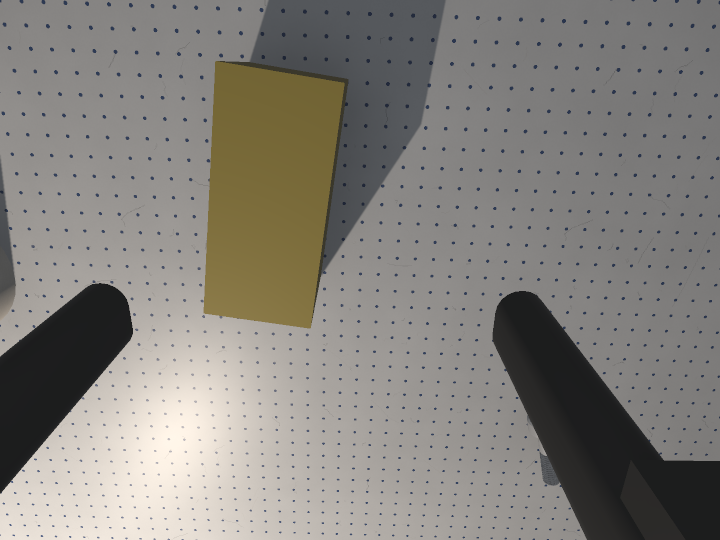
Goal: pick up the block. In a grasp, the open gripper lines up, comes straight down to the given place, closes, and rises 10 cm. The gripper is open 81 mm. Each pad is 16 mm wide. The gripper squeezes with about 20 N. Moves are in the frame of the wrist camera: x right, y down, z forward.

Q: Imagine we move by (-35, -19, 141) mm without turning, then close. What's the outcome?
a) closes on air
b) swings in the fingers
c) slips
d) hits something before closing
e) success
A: e
